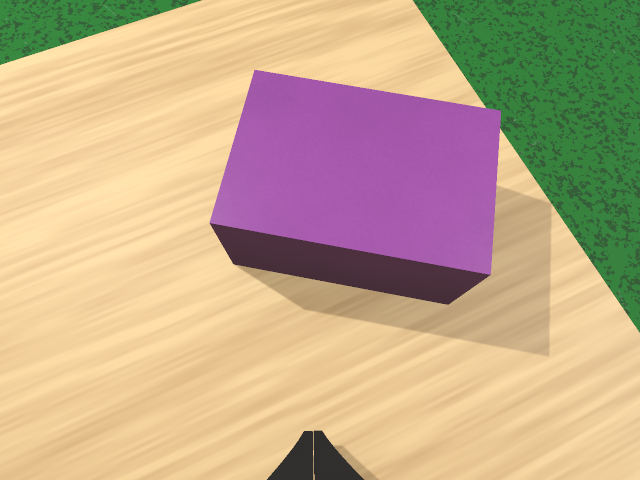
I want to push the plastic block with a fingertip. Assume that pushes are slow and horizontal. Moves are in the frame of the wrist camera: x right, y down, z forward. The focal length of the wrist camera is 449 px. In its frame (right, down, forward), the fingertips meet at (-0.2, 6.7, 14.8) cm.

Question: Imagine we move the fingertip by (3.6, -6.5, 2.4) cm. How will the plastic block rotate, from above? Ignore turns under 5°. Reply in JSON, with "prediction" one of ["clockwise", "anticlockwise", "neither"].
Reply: {"prediction": "anticlockwise"}
